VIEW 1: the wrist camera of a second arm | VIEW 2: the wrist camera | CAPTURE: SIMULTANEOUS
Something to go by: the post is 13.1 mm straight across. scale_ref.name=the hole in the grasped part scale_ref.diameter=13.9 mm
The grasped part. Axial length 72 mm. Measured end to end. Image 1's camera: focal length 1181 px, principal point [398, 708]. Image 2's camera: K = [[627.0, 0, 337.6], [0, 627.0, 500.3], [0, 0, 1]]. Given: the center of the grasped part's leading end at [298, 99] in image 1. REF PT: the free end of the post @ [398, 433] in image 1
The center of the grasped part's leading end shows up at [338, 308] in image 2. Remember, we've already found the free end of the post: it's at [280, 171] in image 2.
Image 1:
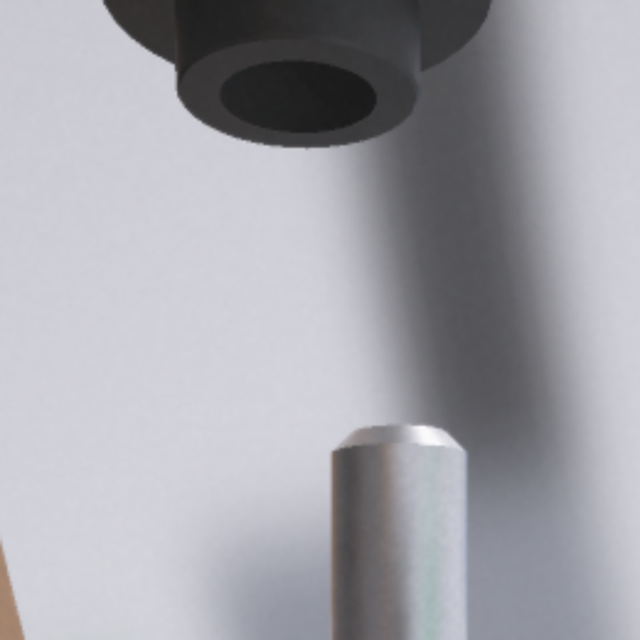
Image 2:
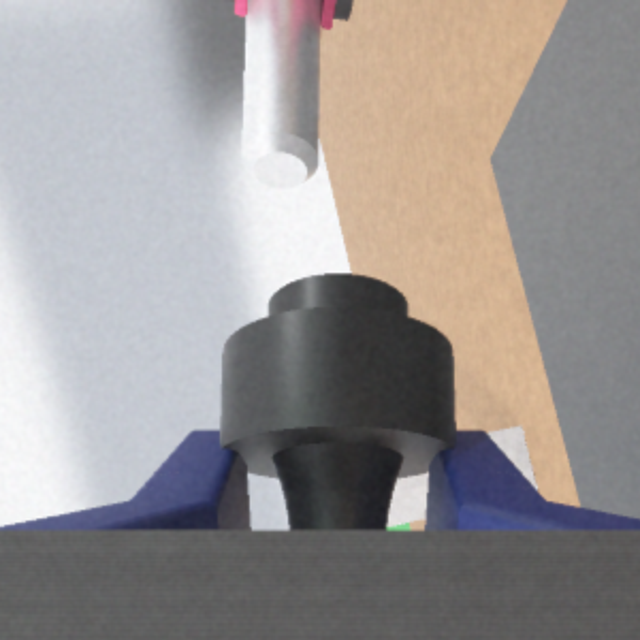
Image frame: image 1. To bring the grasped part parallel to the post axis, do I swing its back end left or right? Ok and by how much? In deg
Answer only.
0°
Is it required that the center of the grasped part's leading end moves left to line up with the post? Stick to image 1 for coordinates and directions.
no
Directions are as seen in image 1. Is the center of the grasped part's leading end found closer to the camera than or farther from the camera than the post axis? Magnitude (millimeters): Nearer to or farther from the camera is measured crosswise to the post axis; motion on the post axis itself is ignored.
closer, 7.1 mm
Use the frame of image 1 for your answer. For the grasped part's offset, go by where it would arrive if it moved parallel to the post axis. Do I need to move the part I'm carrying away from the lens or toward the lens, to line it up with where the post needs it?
I need to move it away from the lens.
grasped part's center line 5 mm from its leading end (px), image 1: [298, 41]
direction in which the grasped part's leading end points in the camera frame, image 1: [0.01, 1.00, 0.05]
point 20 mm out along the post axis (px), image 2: [277, 280]
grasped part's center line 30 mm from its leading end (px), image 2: [338, 502]
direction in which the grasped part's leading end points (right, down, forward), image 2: [0.00, -0.99, 0.17]
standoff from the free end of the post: 28.0 mm
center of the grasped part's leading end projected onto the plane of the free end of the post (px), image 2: [339, 146]
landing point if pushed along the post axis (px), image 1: [300, 418]
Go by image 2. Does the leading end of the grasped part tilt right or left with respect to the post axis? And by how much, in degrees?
0°
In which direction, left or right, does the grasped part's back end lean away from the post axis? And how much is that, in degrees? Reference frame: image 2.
0°
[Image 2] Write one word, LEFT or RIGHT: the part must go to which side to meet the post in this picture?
LEFT
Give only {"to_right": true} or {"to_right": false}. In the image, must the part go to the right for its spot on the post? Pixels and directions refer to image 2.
{"to_right": false}
